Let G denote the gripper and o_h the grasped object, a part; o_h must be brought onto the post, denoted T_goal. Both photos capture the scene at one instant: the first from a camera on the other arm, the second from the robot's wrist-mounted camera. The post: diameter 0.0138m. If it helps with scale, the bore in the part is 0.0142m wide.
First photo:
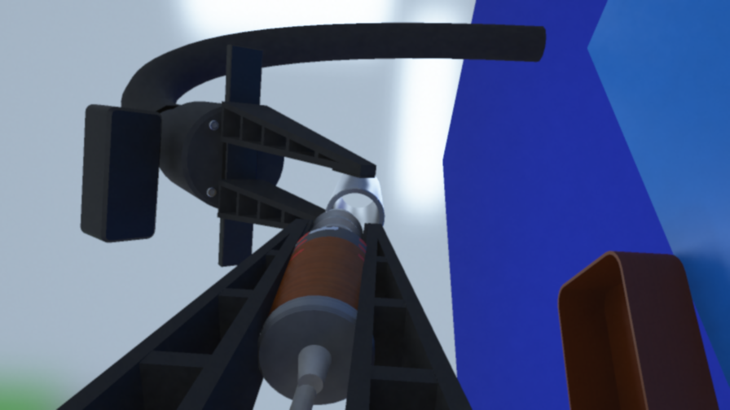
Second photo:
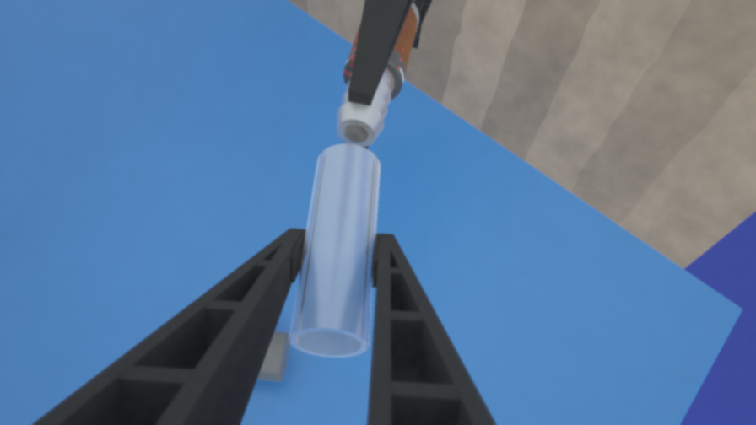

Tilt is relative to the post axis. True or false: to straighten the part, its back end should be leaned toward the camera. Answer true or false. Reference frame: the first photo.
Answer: true
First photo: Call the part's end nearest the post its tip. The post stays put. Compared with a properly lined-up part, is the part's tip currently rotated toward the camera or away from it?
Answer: The tip is rotated 8.0° toward the camera.
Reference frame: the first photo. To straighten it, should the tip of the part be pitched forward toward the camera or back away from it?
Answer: The tip should be pitched back away from the camera.
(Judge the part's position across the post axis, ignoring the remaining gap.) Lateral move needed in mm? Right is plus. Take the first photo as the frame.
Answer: -4.3 mm
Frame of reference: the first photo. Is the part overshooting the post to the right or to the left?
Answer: right
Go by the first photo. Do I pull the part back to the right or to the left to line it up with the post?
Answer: left
